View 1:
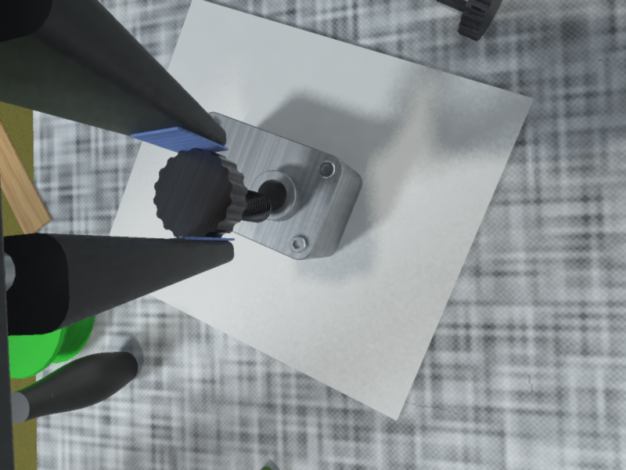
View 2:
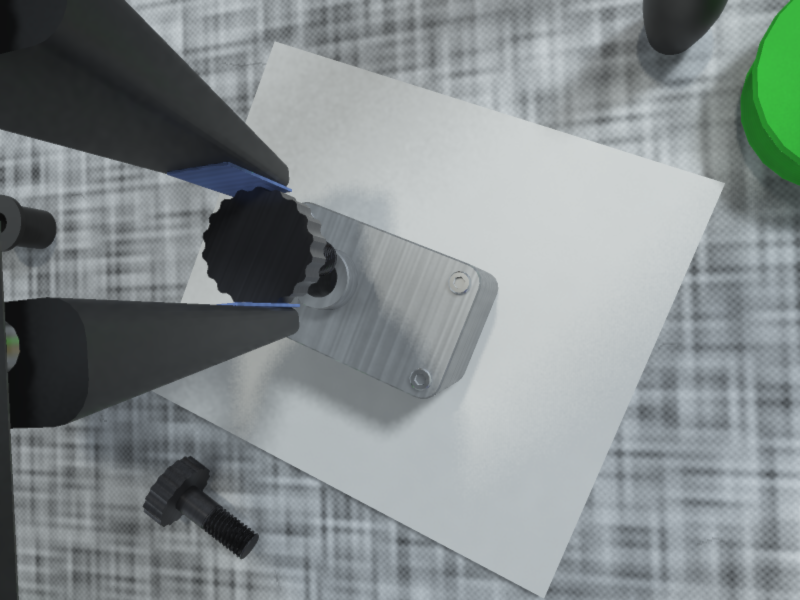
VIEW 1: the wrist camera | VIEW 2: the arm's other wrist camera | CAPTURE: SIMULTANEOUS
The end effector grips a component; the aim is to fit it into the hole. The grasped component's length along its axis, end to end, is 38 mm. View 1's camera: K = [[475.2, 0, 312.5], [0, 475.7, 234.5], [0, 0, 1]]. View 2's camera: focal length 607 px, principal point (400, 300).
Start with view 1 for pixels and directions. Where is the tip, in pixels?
(258, 208)
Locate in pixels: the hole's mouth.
(271, 195)
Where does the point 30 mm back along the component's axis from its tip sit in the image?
(208, 197)
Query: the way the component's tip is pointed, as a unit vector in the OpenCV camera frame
[0.35, 0.04, 0.94]
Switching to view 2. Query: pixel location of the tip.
(319, 258)
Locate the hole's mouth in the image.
(318, 277)
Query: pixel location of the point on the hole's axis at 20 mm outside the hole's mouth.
(284, 273)
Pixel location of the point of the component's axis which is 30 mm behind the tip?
(272, 249)
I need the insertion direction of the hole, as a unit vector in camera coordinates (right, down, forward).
[0.28, 0.02, 0.96]
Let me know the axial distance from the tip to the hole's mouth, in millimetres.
5.5 mm
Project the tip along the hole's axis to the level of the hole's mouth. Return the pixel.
(327, 260)
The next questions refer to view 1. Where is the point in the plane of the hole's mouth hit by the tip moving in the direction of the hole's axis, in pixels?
(264, 209)
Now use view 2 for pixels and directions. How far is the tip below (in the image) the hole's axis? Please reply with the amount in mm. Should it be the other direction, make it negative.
-5.1
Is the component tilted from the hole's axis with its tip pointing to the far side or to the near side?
Far side
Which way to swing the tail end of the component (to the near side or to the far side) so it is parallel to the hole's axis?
Far side
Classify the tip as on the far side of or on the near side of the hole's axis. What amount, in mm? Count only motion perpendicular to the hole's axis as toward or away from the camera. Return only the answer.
Near side, 1.7 mm
